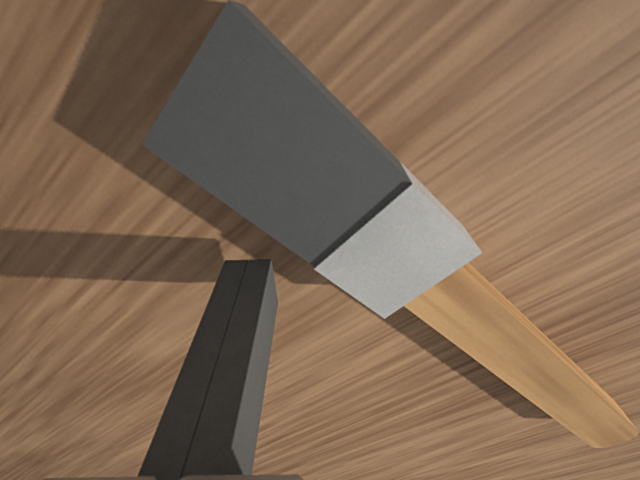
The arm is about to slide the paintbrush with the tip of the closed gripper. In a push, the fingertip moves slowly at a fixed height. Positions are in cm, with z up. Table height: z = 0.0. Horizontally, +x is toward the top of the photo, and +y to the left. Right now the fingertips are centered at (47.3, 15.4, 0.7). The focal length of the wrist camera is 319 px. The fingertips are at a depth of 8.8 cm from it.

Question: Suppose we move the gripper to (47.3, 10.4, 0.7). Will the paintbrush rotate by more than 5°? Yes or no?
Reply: Yes

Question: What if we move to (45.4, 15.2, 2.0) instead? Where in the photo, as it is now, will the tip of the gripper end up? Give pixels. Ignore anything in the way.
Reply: (257, 363)
